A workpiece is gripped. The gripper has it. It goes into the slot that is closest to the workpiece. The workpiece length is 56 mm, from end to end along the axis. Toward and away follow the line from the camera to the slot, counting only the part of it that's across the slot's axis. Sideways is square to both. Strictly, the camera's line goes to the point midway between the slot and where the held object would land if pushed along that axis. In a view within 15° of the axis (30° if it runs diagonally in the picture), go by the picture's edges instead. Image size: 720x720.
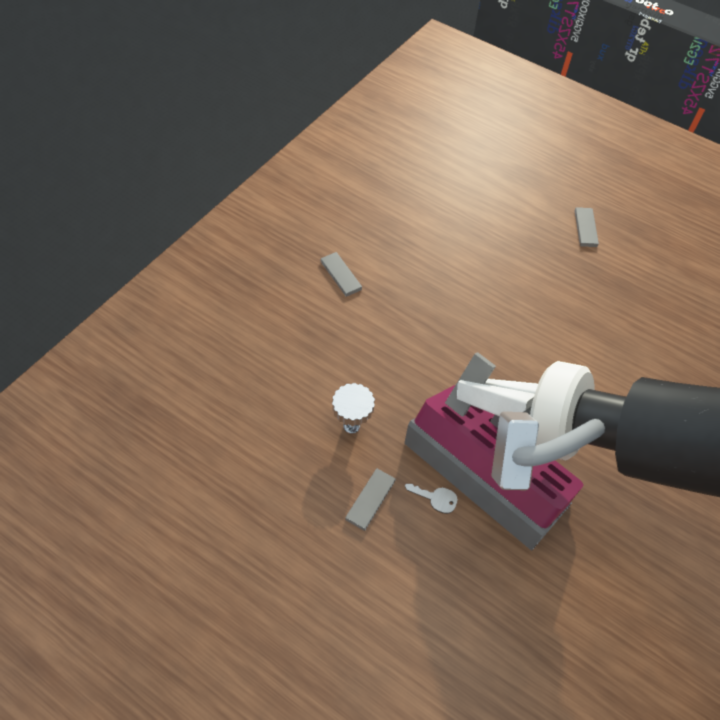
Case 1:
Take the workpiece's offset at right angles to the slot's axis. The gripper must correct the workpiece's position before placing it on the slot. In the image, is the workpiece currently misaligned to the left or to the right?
To the left
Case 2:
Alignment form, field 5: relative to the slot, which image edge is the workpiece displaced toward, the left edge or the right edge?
Left edge
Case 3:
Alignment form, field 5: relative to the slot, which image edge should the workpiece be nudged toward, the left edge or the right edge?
Right edge
